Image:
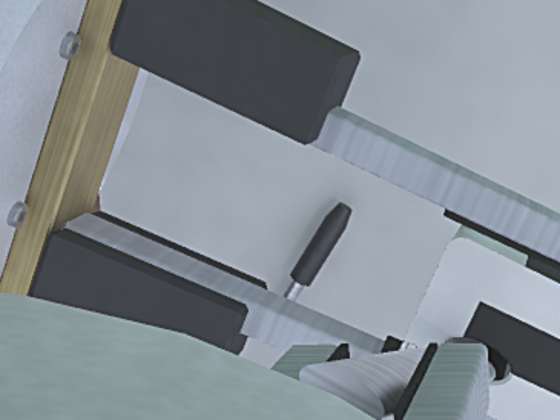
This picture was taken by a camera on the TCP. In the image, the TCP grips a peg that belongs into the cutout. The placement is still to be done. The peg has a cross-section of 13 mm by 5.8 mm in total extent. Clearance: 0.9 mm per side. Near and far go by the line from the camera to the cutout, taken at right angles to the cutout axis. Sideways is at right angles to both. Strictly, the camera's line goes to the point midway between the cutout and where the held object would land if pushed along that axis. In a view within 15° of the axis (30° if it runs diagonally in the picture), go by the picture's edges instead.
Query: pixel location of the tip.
[467, 362]
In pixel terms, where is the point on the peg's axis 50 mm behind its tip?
[386, 382]
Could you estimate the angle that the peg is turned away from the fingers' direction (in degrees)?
16°
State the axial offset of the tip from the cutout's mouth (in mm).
2 mm
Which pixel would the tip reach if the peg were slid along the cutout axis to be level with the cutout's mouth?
[468, 359]
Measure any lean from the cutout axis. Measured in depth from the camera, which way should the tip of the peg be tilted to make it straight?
Toward the camera
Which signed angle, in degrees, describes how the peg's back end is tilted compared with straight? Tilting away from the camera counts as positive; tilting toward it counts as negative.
-11°
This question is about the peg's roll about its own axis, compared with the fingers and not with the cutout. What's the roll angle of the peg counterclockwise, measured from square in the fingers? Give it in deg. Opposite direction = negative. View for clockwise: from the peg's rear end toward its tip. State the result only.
-28
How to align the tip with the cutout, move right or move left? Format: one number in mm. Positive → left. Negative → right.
-2
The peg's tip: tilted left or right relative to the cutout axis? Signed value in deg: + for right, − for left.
12
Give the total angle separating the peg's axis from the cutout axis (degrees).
16°
